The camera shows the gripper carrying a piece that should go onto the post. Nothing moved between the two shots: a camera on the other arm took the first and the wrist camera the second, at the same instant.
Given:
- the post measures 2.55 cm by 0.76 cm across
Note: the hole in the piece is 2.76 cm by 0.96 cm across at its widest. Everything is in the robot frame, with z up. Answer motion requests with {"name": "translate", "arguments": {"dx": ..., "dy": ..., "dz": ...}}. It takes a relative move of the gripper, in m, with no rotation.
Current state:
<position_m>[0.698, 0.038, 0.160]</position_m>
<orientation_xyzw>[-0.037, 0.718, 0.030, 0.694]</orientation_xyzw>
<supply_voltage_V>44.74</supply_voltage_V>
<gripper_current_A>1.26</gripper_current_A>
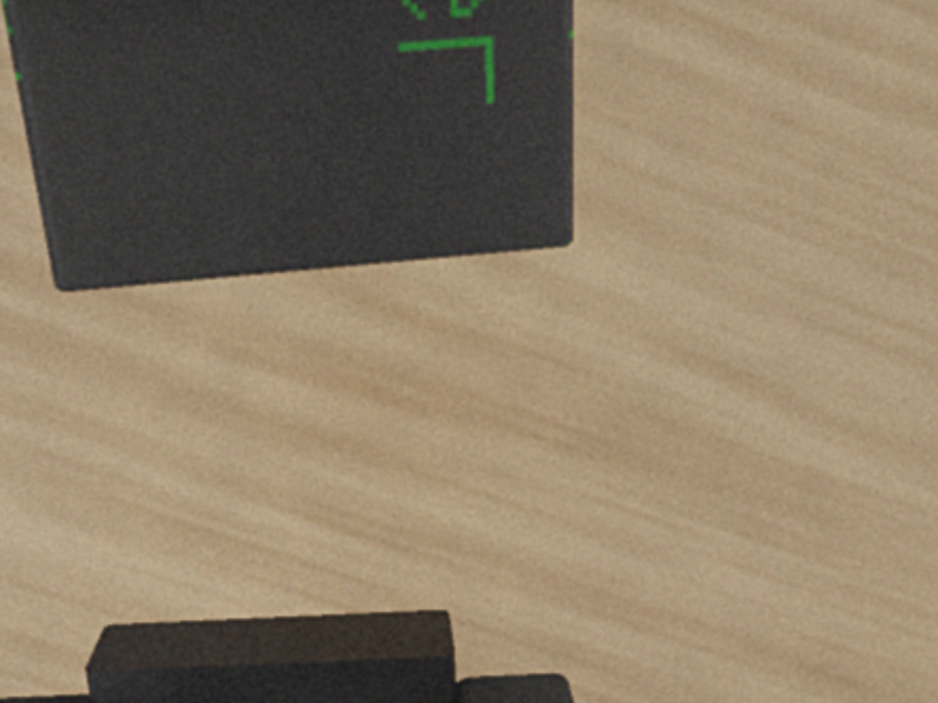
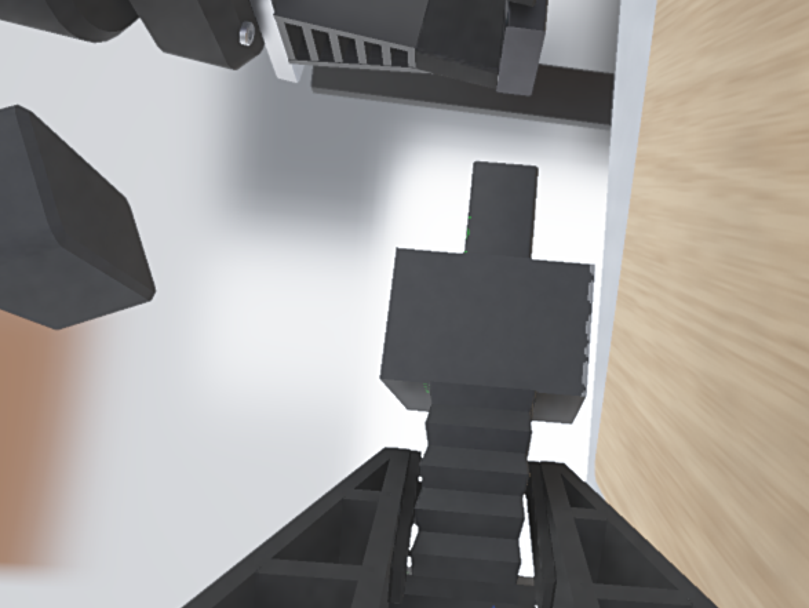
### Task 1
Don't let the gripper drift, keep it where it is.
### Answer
{"name": "translate", "arguments": {"dx": 0.000, "dy": 0.000, "dz": 0.000}}
